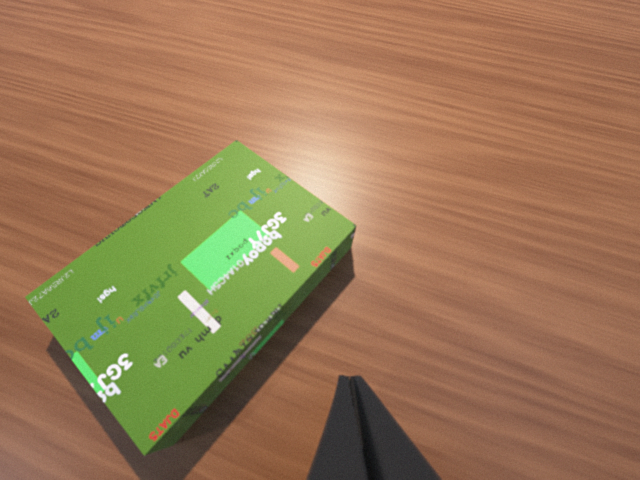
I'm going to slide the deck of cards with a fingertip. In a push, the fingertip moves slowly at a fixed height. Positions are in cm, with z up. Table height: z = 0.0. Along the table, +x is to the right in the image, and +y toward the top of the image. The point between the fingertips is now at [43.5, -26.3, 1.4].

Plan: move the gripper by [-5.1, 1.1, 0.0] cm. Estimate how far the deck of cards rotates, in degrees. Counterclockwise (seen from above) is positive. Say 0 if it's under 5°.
-18
